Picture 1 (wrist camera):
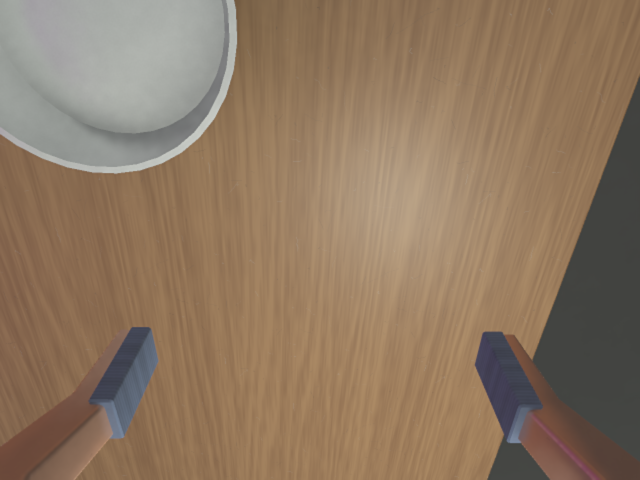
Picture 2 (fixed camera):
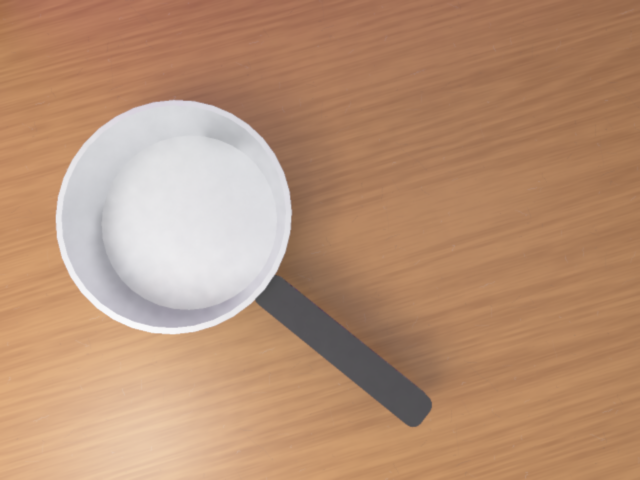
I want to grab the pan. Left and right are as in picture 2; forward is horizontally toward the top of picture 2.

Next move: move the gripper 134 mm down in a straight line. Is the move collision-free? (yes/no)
yes
